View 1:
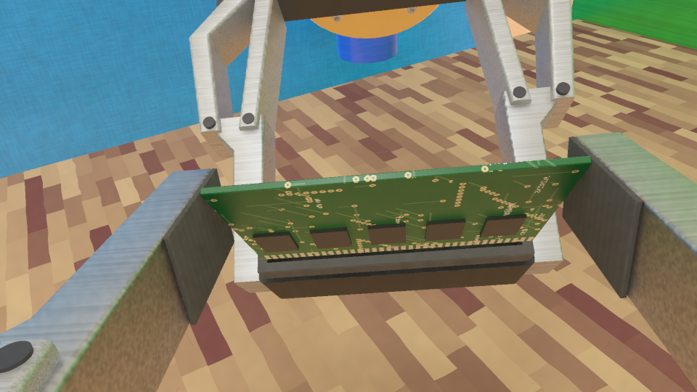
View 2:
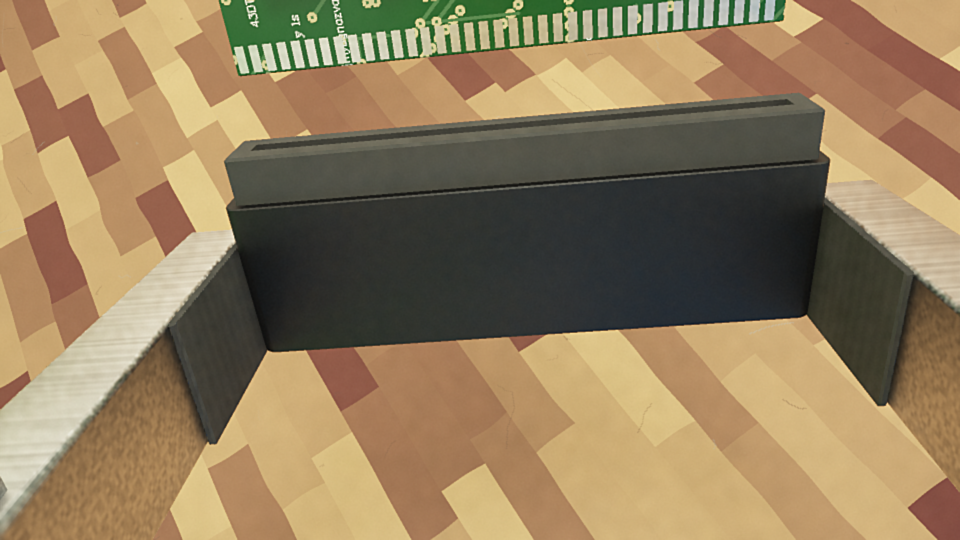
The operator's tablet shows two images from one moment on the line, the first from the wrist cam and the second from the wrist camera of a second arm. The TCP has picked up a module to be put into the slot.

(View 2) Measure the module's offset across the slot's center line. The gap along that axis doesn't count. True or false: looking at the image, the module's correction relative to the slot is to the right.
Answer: True
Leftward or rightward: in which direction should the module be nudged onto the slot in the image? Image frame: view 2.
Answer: Rightward
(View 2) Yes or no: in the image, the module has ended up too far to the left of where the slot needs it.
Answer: Yes
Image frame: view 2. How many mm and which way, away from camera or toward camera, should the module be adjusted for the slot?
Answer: 2.6 mm toward the camera.
